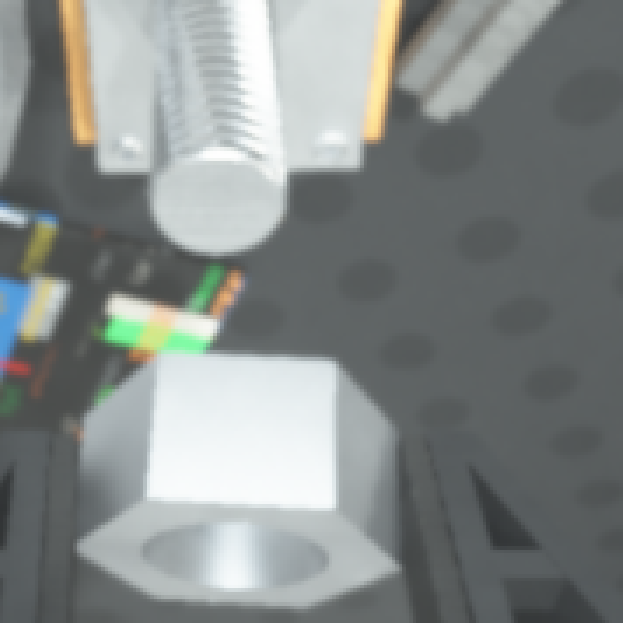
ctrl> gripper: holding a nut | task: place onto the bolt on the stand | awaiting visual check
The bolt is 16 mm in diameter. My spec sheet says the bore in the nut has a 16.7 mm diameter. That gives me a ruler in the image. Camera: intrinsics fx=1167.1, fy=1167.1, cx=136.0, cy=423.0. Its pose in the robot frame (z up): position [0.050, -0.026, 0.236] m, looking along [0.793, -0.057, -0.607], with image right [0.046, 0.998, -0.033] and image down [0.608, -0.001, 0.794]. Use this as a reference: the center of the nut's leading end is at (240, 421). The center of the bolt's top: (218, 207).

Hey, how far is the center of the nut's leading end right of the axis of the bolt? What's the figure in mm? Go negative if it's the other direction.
1.9

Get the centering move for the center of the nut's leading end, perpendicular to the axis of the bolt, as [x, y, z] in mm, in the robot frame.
[3.2, -1.8, 0.0]

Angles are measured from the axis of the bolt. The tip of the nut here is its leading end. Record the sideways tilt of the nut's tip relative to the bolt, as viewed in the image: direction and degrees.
Right, 4°

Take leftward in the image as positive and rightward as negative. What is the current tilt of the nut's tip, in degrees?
-4°

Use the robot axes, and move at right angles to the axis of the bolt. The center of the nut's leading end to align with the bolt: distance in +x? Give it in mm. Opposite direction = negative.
3.2

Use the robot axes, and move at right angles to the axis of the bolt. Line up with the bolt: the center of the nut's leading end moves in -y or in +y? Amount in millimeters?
1.8 mm -y

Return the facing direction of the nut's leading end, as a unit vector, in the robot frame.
[-0.19, 0.06, -0.98]

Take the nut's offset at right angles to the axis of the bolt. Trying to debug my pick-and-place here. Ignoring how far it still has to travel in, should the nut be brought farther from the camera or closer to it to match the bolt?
Farther

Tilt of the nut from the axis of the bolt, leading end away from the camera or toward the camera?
toward

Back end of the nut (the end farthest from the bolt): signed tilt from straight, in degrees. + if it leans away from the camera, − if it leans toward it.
11°
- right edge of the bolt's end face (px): (281, 204)
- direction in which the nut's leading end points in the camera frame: [0.08, -0.89, 0.44]
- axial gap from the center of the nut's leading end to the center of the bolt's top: 33.3 mm
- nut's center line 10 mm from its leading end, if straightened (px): (243, 510)
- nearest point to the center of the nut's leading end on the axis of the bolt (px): (221, 441)
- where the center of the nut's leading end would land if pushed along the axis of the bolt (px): (234, 185)
